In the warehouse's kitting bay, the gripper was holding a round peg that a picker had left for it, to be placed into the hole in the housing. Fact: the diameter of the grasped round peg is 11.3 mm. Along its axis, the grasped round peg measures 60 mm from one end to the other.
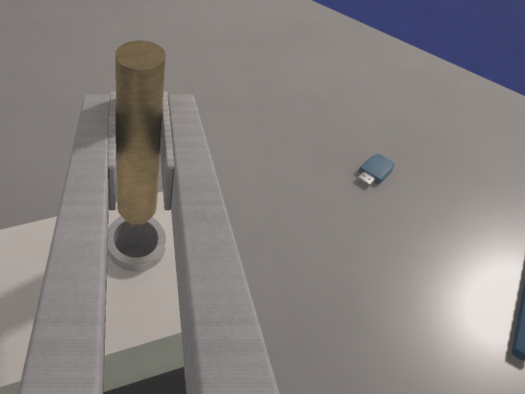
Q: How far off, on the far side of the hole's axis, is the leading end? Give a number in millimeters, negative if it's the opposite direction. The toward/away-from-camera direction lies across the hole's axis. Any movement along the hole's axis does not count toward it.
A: -0.5
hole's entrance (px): (135,237)
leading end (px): (136,220)
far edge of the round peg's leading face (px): (136,214)
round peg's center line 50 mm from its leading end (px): (139,87)
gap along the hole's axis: 8.9 mm
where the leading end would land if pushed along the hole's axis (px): (136,239)
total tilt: 1 degree
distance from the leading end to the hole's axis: 0.5 mm
